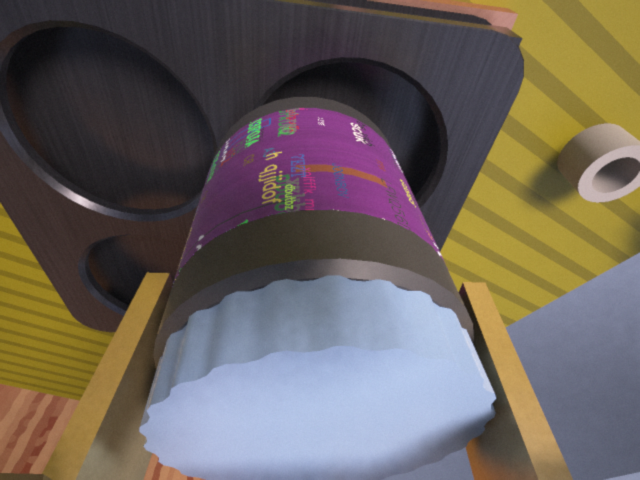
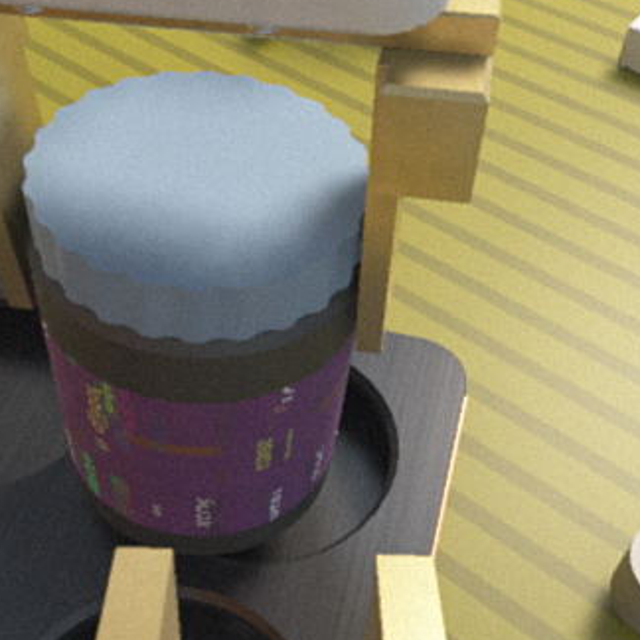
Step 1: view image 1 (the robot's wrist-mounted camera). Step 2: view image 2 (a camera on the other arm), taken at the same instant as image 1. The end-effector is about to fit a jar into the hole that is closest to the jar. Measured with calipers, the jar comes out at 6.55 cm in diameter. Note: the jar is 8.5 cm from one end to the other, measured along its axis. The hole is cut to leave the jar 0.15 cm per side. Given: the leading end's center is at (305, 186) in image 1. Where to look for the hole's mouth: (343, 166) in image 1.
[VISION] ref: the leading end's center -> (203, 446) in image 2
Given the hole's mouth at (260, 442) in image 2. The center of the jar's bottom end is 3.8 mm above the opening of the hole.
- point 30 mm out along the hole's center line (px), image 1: (346, 220)
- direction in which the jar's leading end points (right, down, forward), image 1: [-0.07, -0.66, 0.75]
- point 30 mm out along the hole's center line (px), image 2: (255, 368)
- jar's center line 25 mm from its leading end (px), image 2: (203, 383)
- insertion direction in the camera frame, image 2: [0.02, 0.57, 0.82]
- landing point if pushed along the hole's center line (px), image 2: (205, 455)
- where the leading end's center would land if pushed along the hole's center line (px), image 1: (305, 180)

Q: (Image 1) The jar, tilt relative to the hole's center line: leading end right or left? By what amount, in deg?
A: 4.9 degrees left

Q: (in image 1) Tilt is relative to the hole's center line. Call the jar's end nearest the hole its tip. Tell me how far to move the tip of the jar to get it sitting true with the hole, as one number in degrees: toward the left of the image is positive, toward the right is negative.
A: -4.9°

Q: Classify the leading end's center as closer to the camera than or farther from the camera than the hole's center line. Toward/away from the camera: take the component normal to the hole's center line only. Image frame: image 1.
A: farther

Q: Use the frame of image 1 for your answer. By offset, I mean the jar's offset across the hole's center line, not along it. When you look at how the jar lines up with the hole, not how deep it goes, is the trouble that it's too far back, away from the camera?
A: Yes

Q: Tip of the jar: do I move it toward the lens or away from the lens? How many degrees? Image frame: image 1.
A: Toward the lens, 2.0°

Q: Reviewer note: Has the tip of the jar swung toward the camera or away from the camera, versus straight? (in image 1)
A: The tip has swung 2.0° away from the camera.
